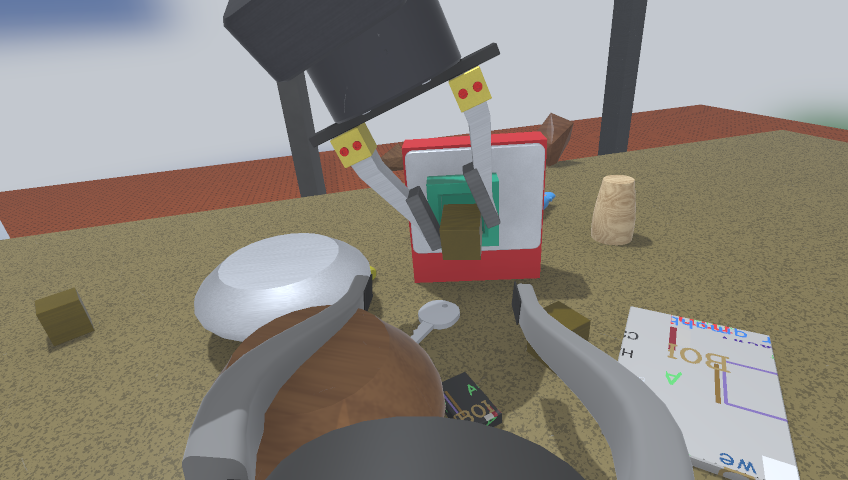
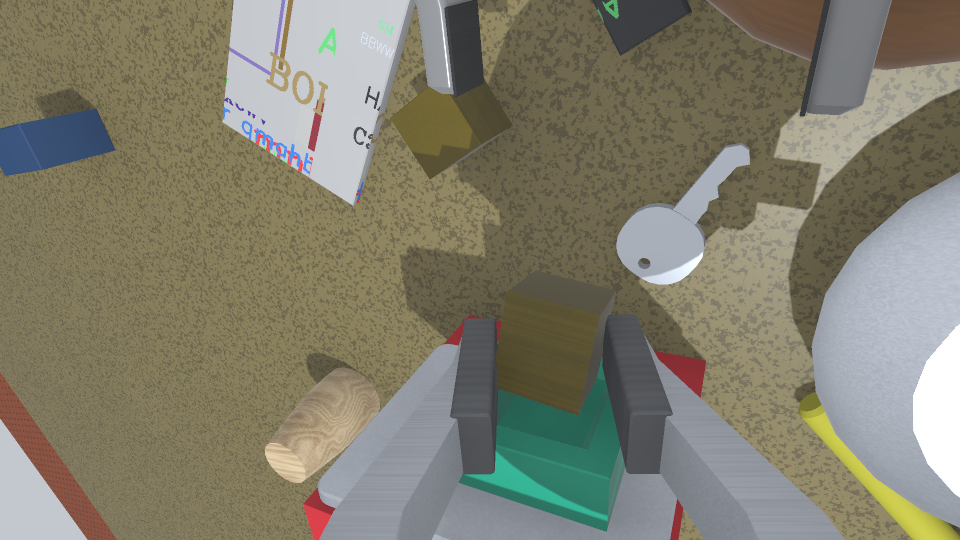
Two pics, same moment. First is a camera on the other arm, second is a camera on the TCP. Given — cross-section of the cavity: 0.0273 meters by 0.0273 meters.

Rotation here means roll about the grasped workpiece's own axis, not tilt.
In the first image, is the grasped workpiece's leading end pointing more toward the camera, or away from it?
away
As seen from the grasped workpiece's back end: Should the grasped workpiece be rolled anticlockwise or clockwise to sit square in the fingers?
anticlockwise
